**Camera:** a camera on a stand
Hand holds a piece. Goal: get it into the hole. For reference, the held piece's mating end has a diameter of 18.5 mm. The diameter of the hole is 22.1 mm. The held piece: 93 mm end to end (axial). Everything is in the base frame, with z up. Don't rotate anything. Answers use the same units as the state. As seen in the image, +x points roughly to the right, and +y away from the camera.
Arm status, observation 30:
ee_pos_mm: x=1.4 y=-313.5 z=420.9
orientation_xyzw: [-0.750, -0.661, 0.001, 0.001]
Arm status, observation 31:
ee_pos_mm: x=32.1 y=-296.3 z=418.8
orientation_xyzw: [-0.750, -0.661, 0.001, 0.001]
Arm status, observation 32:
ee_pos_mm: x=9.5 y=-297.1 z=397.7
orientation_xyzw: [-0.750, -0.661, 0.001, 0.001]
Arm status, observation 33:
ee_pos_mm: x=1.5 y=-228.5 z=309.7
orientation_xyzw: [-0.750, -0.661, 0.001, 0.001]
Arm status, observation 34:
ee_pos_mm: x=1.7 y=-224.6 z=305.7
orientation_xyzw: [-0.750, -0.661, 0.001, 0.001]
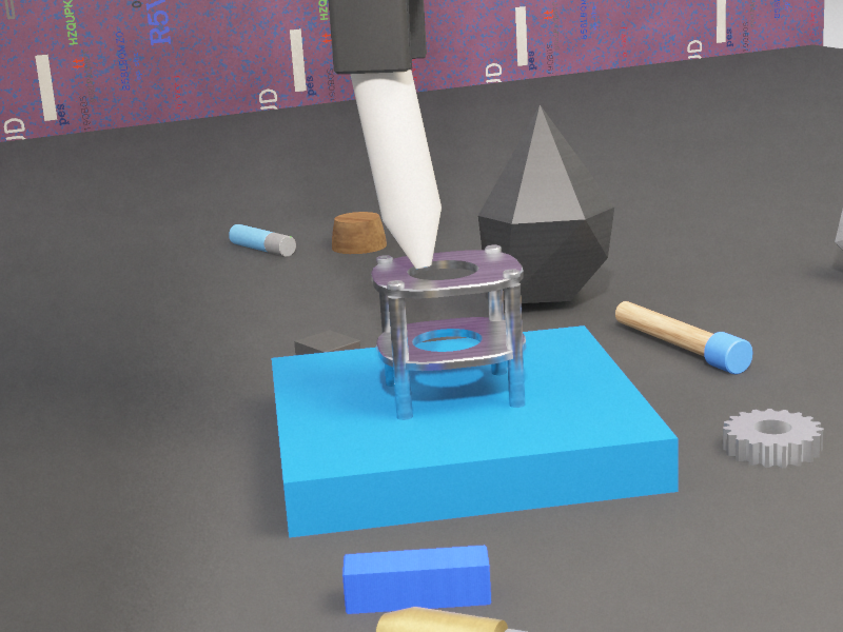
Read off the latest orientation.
[-0.750, -0.661, 0.001, 0.001]
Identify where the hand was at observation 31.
x=32.1 y=-296.3 z=418.8
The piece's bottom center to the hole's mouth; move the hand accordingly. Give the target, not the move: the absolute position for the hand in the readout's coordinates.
x=7.4 y=-220.7 z=303.4
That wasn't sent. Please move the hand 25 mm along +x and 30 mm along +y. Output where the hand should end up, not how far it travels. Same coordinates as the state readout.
x=26.7 y=-194.6 z=305.7
